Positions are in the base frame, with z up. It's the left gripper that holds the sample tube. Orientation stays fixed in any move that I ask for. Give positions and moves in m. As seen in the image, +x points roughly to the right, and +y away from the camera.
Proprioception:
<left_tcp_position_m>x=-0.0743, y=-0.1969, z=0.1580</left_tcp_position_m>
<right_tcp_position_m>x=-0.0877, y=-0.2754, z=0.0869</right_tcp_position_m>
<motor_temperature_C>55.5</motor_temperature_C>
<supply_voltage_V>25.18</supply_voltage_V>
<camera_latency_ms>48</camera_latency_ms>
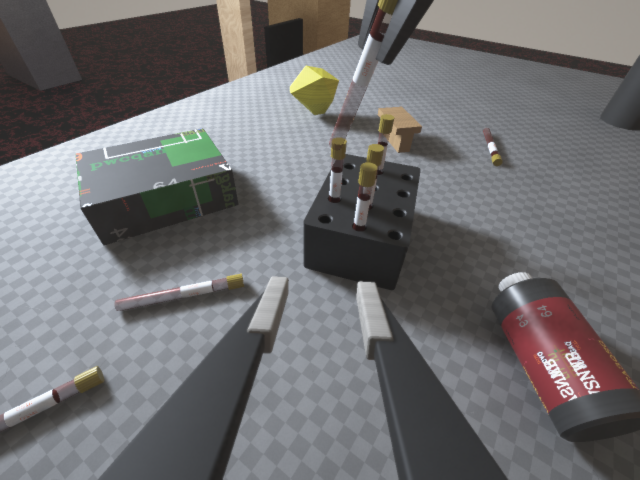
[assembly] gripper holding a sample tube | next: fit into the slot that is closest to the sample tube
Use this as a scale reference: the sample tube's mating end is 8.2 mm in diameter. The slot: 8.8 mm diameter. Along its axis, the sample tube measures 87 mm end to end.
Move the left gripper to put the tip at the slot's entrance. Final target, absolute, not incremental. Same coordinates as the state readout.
x=-0.0774, y=-0.1992, z=0.1016
